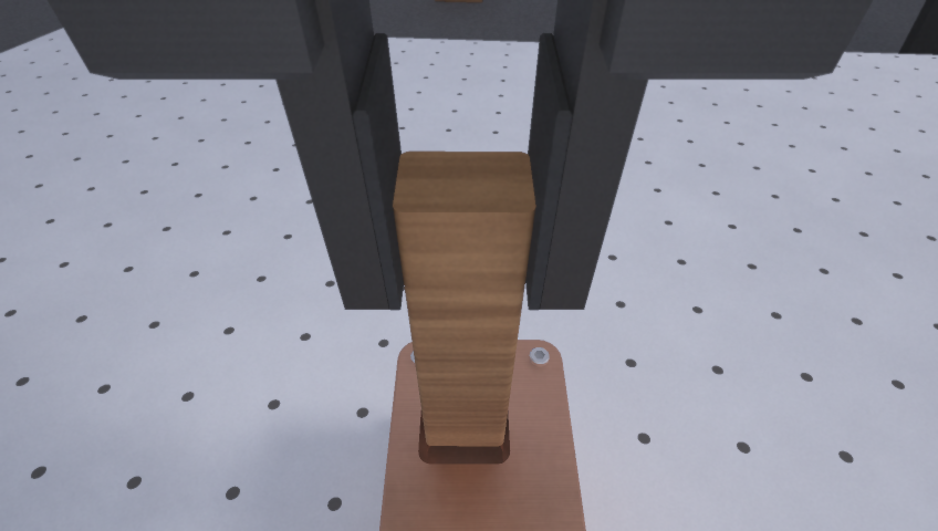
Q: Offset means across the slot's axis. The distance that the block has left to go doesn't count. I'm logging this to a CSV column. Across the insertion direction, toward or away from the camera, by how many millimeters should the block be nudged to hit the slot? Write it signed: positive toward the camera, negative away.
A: 0.9
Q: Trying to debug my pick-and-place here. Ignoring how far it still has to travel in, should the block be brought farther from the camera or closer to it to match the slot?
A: Closer
